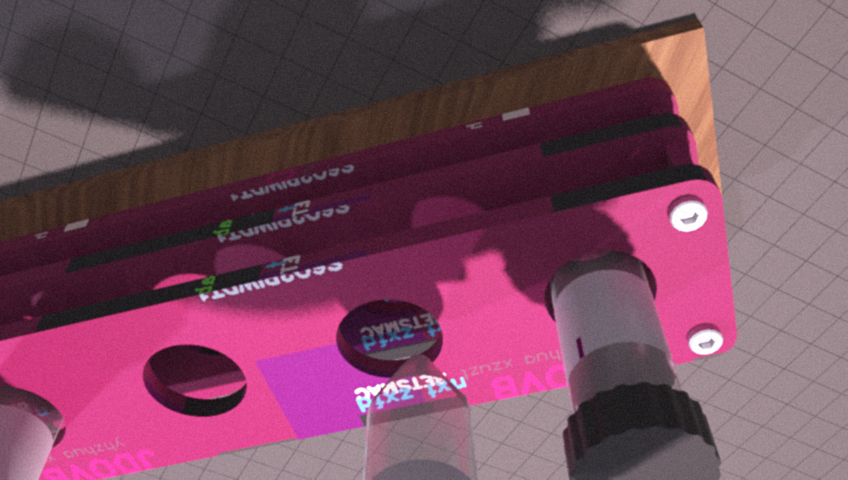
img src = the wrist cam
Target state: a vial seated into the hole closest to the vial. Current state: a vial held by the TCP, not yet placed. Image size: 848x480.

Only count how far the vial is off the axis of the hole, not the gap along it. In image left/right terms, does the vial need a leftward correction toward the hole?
Yes
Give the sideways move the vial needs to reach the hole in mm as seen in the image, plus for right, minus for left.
-5 mm
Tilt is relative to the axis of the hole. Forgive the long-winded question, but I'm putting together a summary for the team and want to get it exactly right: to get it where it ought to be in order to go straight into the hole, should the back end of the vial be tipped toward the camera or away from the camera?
Away
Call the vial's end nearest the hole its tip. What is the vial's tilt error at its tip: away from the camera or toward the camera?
The tip is off by 10° away from the camera.
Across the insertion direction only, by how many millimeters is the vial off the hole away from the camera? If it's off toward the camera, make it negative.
-1 mm
